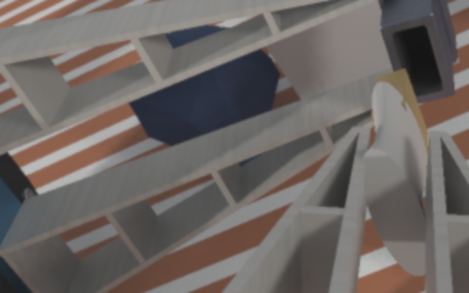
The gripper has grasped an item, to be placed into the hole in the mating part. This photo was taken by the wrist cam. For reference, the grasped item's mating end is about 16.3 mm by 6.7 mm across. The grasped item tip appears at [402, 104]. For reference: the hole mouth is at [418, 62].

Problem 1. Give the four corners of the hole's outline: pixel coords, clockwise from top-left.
[391, 33], [425, 24], [444, 90], [411, 98]
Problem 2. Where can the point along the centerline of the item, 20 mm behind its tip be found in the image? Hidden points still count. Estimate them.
[400, 143]
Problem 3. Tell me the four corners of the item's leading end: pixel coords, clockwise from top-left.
[377, 77], [405, 68], [427, 130], [400, 138]
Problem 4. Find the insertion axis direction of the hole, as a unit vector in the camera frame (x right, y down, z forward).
[0.06, -0.55, 0.83]
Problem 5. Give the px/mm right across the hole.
4.3
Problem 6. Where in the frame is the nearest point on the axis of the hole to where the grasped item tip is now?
[418, 86]
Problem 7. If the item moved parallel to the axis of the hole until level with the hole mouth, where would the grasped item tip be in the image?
[403, 79]
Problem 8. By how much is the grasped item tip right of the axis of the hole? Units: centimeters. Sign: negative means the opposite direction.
-0.34
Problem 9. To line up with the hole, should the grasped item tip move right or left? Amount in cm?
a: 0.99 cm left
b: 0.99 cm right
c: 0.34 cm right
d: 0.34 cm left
c
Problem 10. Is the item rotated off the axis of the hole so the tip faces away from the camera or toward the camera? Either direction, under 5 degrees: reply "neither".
Away
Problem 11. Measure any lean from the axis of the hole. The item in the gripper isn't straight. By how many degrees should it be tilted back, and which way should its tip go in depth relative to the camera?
8°, tip toward the camera
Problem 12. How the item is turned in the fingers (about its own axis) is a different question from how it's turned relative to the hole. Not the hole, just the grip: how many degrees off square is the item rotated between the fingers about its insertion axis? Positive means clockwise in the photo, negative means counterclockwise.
-22°
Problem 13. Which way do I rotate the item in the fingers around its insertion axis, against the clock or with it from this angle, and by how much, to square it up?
With the clock, 22°
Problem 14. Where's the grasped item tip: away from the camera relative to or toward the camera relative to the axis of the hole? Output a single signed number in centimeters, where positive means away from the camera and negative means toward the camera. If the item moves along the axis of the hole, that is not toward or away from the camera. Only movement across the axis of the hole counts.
0.46
